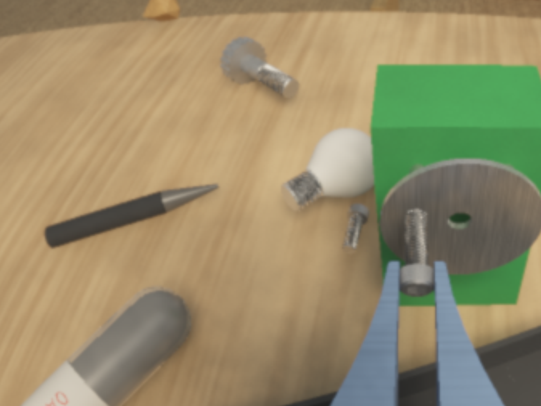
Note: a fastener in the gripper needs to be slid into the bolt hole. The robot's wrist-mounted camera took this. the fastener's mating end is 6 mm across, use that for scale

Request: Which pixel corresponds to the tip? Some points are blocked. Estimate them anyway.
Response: [416, 215]
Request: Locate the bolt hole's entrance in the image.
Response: [460, 220]
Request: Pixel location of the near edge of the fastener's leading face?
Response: [415, 209]
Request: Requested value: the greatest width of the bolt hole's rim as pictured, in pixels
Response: 24 px
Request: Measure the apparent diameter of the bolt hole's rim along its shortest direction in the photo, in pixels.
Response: 16 px
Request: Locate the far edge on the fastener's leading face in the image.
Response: [416, 221]
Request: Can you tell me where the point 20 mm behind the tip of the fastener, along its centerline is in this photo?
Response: [416, 279]
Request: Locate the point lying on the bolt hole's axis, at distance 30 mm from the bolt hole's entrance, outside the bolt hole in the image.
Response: [466, 309]
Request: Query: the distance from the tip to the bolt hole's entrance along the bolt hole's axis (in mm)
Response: 2.2 mm
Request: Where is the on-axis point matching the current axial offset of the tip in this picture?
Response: [460, 226]
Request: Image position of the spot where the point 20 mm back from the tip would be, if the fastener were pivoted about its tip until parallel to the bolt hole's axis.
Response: [416, 273]
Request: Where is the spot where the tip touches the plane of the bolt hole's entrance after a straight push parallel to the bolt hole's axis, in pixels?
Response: [416, 209]
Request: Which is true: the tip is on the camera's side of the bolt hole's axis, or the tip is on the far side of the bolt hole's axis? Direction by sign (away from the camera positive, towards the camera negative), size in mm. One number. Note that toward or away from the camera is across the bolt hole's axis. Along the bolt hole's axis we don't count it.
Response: -5.5
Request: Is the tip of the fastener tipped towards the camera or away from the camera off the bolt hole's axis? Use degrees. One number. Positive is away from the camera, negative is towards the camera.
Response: -8
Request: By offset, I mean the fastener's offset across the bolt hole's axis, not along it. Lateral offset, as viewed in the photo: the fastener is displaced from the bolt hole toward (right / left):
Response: Left
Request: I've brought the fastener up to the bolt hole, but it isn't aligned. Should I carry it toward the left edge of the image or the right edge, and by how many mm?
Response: The right edge, 12.4 mm
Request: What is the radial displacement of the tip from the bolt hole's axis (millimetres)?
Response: 13.5 mm
